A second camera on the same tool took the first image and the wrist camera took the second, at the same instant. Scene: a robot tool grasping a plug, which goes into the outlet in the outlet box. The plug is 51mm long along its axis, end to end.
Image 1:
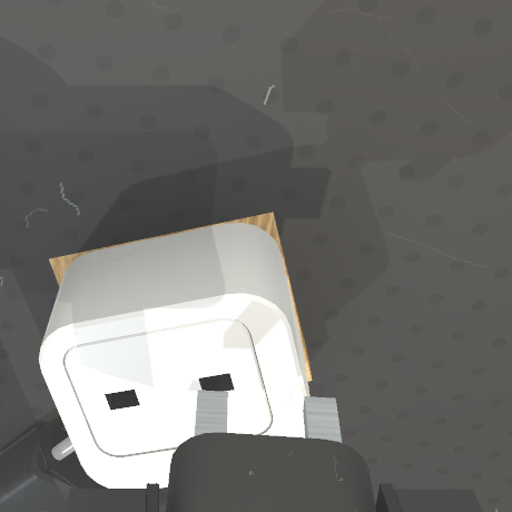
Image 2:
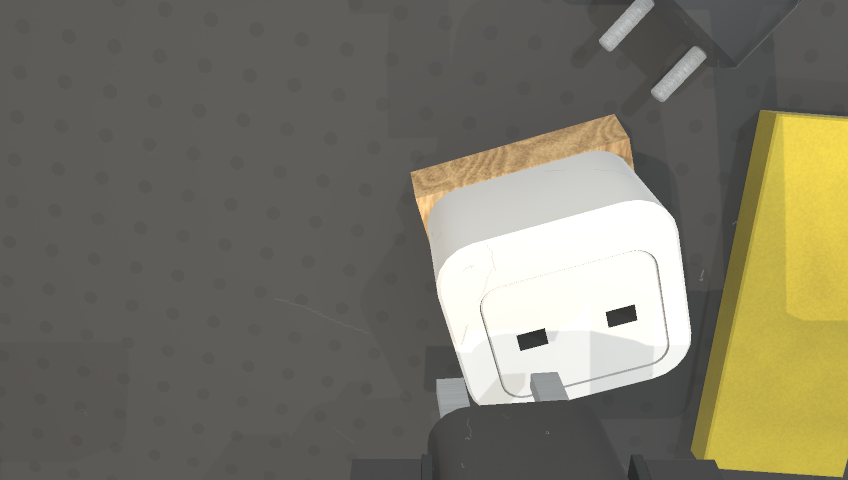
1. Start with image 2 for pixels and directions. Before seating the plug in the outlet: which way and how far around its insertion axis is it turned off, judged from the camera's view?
clockwise 15°
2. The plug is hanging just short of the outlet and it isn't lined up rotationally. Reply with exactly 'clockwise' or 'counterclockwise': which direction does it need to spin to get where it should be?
counterclockwise
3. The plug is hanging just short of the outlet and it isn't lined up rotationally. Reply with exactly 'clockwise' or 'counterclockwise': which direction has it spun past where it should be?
clockwise
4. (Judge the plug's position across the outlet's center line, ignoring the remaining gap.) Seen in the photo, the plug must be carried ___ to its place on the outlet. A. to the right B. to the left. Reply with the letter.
A
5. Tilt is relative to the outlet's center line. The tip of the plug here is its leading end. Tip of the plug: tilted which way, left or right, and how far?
2° to the left
